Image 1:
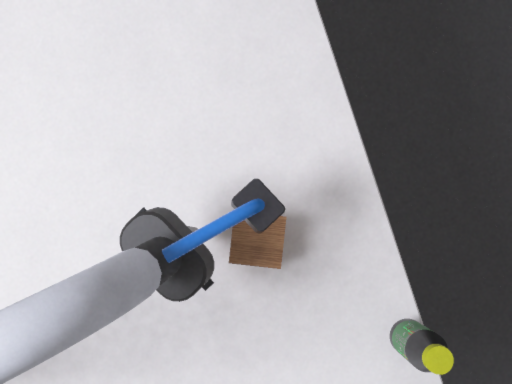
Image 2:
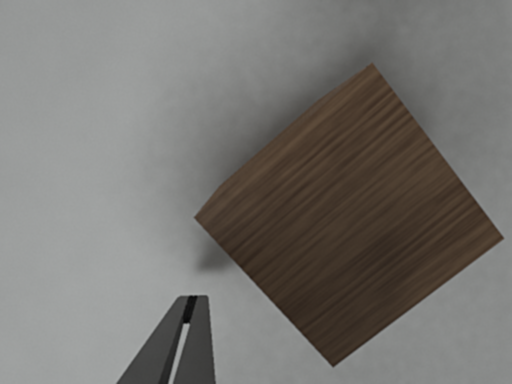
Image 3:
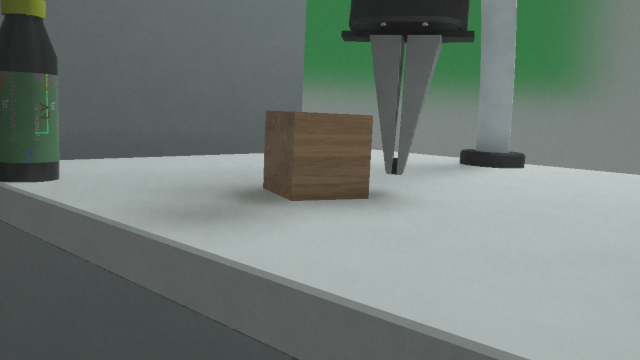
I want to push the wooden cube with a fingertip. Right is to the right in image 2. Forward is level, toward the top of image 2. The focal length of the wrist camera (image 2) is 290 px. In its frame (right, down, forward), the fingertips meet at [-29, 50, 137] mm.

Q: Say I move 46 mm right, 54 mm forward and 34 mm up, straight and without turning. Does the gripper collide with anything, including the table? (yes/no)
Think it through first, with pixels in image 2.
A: Path of the gripper's tip: [193, 298] to [308, 198]
Height above the table: 14 mm to 48 mm
After 39 mm, a finger hits the wooden cube at [278, 306].
Answer: yes

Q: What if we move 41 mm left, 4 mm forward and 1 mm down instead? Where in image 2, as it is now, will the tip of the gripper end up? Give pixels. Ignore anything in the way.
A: [107, 290]
